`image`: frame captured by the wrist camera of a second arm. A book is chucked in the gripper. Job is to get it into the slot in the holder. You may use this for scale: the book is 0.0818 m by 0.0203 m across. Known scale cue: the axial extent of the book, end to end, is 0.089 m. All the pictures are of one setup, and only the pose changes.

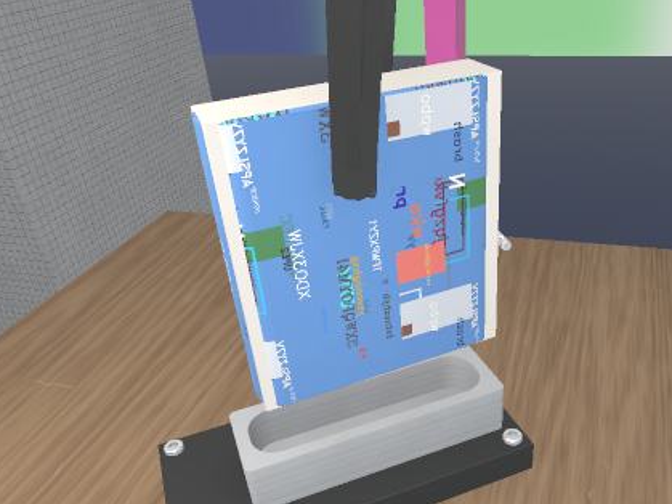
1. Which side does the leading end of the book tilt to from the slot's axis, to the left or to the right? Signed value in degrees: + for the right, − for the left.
0

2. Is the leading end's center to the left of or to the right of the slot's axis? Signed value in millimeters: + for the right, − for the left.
+4.3

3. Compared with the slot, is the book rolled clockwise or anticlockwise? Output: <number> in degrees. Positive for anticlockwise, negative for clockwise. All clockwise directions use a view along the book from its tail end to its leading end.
+2

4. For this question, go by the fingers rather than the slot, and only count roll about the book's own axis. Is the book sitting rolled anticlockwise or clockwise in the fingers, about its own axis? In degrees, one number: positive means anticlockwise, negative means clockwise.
+28
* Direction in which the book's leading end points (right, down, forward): [0.06, 0.84, 0.54]
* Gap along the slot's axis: 17.6 mm

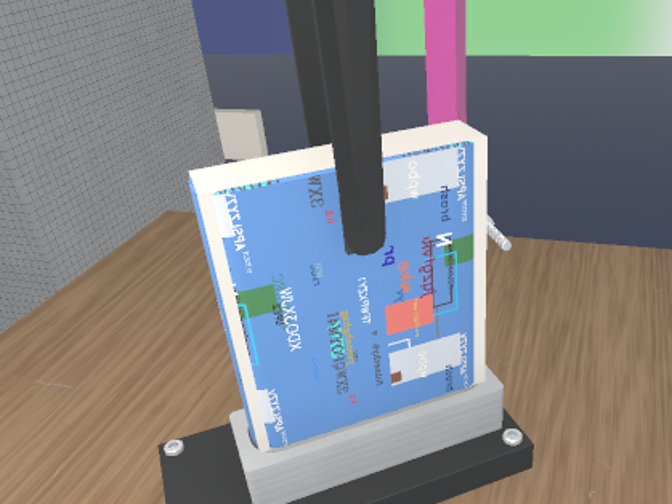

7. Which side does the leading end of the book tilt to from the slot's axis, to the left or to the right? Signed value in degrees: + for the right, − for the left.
0

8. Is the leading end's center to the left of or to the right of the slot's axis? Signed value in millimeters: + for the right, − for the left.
0.0

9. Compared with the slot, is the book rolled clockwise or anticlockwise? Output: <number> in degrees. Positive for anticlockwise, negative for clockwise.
0

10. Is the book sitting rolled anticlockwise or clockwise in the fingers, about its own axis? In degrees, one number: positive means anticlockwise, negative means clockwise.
0
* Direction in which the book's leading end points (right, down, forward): [0.06, 0.84, 0.54]
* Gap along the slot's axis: 0.4 mm

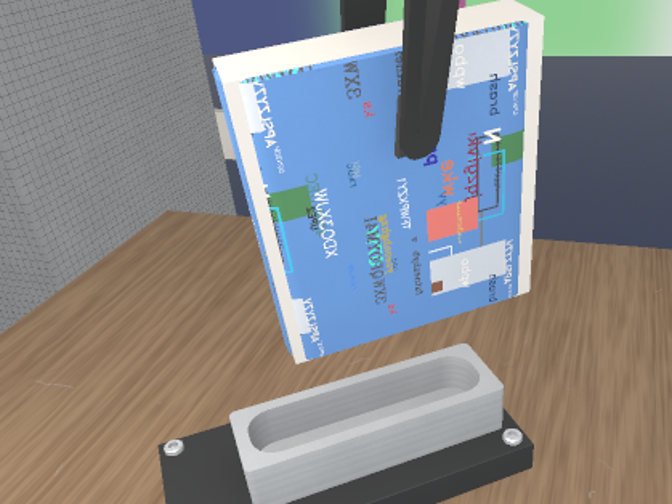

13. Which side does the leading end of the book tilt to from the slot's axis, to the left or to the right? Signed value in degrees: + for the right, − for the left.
+2

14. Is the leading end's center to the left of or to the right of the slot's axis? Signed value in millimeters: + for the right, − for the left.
+15.7

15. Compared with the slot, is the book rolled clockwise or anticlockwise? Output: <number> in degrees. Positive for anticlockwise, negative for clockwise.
-3

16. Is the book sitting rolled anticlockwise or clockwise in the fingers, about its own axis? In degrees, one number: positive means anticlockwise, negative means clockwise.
-10
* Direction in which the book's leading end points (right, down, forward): [0.08, 0.77, 0.64]
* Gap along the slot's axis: 31.2 mm

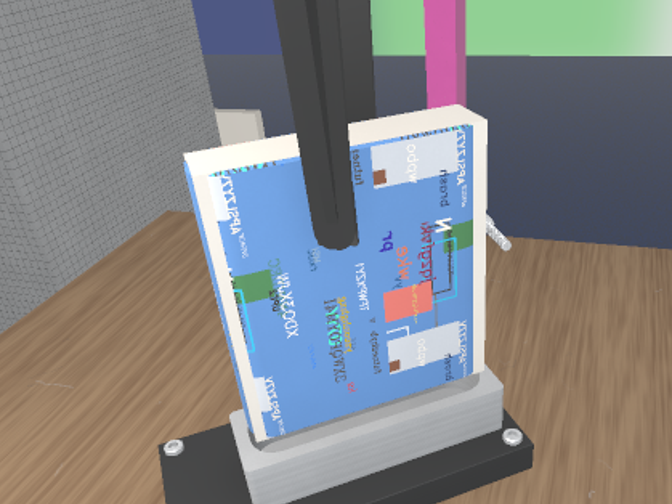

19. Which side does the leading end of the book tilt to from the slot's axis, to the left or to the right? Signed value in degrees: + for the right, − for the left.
0

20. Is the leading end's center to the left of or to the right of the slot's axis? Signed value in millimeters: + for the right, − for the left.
-0.2

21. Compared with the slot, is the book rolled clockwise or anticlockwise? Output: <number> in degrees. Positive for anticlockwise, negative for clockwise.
0

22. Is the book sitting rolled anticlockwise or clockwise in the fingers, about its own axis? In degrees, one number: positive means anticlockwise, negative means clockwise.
+31
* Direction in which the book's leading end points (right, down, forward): [0.06, 0.84, 0.54]
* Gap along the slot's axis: 5.3 mm

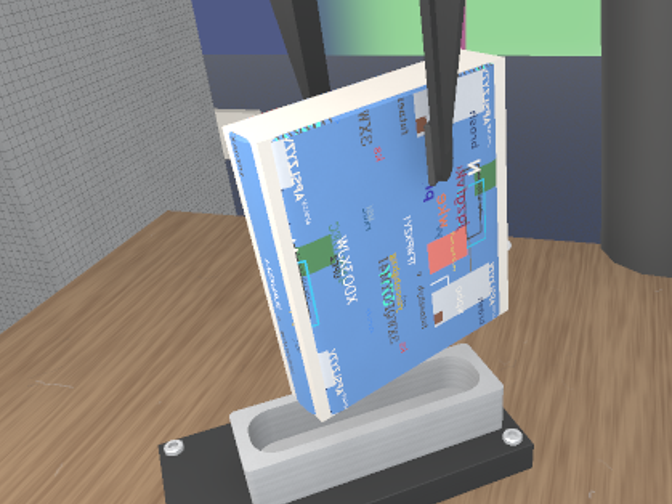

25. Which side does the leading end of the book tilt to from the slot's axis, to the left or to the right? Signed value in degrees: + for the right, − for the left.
+3

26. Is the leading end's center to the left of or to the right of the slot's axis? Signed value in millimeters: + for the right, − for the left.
+14.4

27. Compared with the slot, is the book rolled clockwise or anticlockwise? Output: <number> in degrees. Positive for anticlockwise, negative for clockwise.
+16

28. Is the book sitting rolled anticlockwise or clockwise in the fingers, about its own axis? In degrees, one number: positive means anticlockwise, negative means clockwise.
-31
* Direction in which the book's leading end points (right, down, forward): [0.10, 0.82, 0.56]
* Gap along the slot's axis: 16.2 mm

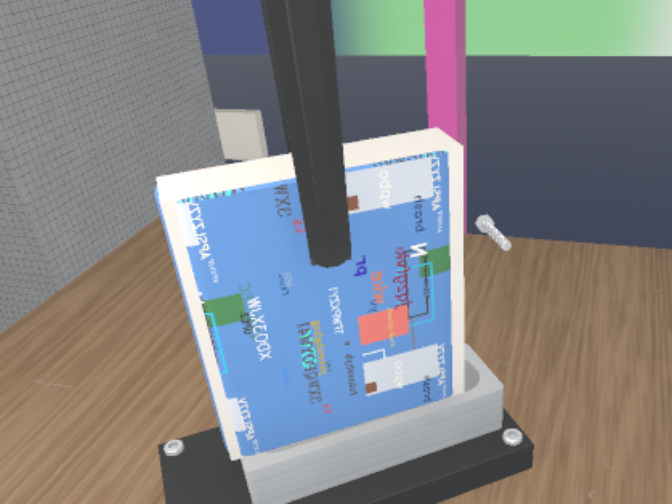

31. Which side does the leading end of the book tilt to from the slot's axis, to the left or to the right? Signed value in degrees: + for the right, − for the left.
0

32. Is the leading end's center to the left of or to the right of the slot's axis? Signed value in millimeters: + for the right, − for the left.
-8.3

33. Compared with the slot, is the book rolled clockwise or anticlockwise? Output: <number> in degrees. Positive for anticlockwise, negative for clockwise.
-2

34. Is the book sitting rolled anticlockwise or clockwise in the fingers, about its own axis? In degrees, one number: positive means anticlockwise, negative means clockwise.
+7
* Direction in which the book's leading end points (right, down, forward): [0.06, 0.84, 0.54]
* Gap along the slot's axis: 0.3 mm

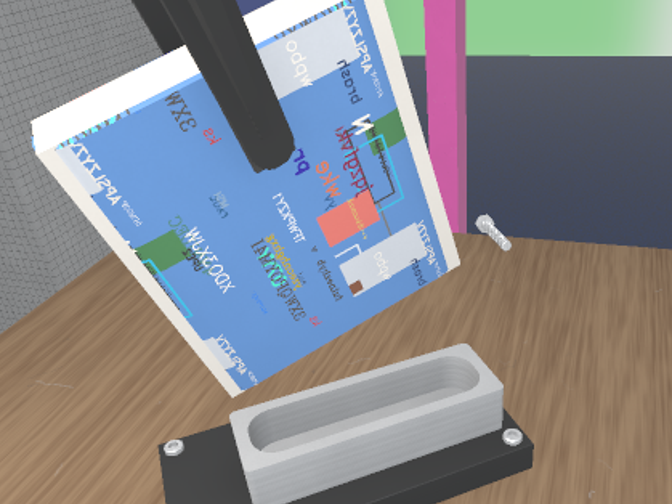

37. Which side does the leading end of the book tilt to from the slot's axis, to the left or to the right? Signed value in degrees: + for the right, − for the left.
+14

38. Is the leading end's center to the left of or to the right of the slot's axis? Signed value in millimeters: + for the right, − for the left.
-6.5

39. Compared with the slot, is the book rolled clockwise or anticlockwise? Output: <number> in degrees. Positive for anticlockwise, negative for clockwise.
+3

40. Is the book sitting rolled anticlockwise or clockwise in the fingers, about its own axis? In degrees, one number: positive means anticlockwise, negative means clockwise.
-9
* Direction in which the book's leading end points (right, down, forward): [0.27, 0.66, 0.70]
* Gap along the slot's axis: 37.8 mm

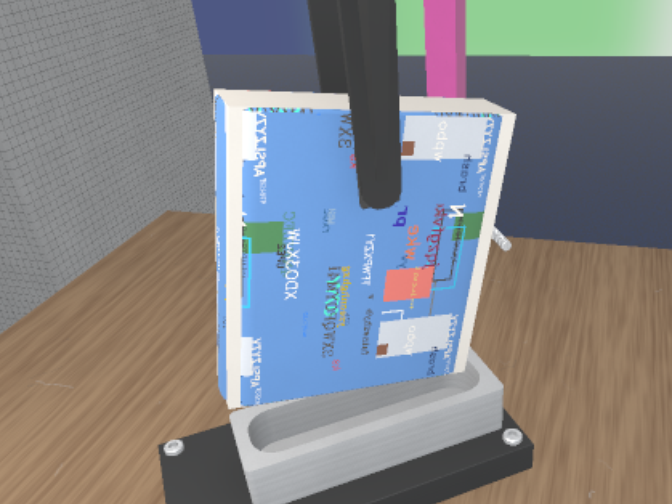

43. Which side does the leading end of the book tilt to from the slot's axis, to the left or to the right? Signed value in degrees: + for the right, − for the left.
-11

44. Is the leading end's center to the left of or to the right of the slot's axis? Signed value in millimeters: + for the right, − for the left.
-6.6

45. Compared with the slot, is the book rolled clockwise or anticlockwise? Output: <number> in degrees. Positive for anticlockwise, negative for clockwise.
+2

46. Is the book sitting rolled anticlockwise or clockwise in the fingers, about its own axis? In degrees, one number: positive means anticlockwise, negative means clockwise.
+2
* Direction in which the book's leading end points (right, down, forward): [-0.12, 0.87, 0.47]
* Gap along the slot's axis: 14.5 mm
